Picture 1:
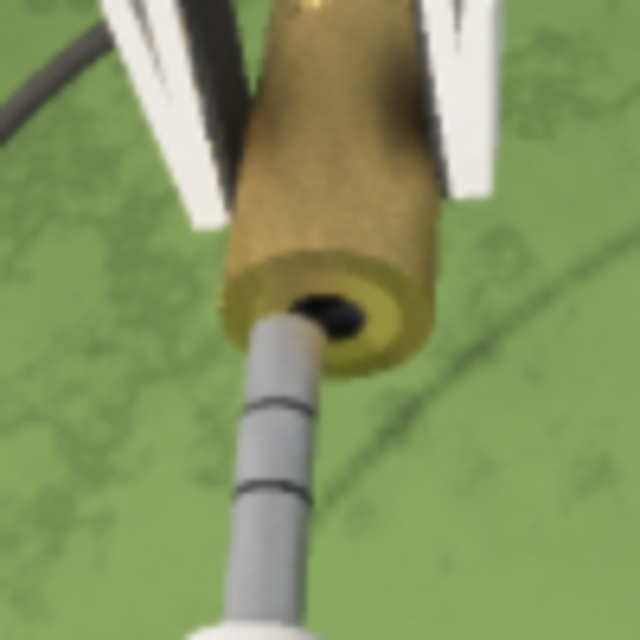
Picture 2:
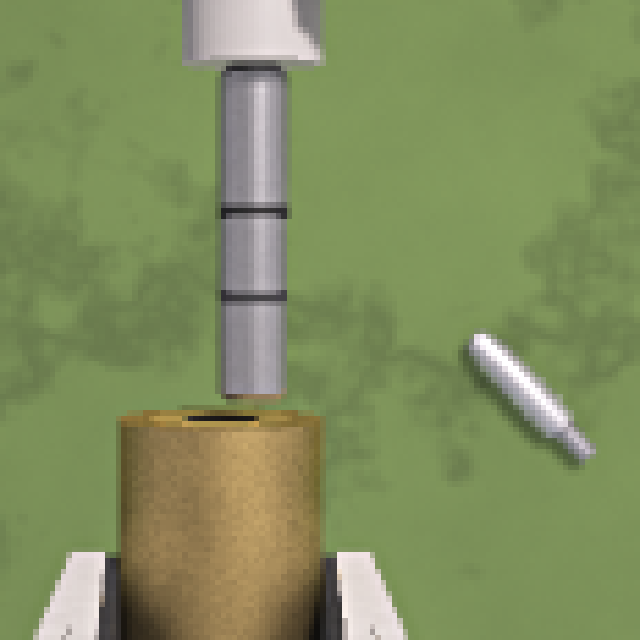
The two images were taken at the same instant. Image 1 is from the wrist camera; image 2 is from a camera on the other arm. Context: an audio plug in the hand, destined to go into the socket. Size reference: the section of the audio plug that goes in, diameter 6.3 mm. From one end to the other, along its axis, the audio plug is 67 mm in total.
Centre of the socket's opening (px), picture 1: (326, 318)
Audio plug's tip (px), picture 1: (288, 328)
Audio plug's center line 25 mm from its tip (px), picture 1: (265, 597)
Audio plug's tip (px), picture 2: (252, 400)
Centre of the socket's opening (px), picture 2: (220, 418)
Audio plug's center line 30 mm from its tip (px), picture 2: (252, 64)
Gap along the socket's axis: 1.8 mm
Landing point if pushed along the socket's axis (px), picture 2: (252, 420)
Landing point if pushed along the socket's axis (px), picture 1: (290, 312)
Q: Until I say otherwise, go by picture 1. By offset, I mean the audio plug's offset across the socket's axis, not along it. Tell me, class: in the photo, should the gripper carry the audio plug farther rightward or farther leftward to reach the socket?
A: It should carry it farther rightward.
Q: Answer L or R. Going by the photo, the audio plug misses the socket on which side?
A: L
